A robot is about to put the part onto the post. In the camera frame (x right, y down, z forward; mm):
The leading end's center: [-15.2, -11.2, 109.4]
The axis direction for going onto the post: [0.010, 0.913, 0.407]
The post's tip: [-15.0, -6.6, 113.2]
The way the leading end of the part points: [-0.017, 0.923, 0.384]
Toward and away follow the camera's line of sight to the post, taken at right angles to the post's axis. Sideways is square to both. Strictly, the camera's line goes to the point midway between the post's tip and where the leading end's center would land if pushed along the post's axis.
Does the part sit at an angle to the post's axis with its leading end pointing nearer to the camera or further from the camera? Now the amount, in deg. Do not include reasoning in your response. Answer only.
nearer, 1 degree
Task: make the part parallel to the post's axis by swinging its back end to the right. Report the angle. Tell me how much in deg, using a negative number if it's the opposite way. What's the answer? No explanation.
-2
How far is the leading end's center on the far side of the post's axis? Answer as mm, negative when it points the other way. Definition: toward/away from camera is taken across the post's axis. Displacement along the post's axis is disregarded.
-2
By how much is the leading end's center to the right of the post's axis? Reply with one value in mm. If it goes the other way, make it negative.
0
